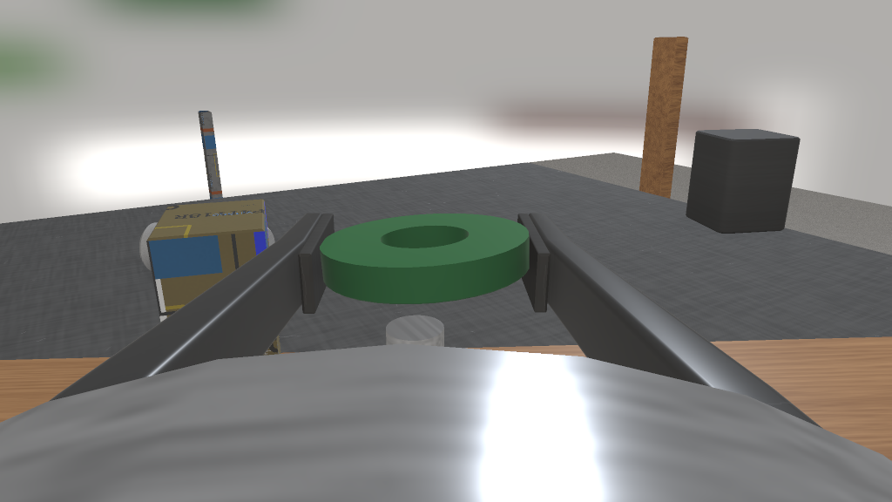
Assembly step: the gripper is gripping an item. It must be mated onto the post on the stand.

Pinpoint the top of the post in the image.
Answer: (414, 327)

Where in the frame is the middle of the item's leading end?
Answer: (426, 268)

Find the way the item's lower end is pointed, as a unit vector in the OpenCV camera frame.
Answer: [0.06, 0.96, 0.27]

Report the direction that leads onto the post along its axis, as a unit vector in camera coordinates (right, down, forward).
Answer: [0.01, 0.95, 0.32]

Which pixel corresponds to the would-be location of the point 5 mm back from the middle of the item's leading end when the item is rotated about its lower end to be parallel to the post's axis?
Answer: (426, 244)

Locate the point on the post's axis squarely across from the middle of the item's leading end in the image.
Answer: (413, 263)

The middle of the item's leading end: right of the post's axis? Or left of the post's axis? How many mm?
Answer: 2.8 mm right

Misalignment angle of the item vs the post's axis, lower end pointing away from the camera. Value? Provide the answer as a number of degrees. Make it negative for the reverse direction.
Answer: -3

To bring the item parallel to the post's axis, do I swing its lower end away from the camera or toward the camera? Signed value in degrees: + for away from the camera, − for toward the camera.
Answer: 3

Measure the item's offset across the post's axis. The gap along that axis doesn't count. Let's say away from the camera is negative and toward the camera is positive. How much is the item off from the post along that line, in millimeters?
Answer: +3.0 mm

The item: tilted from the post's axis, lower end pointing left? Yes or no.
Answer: no

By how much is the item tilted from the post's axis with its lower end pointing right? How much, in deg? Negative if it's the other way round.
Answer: 3
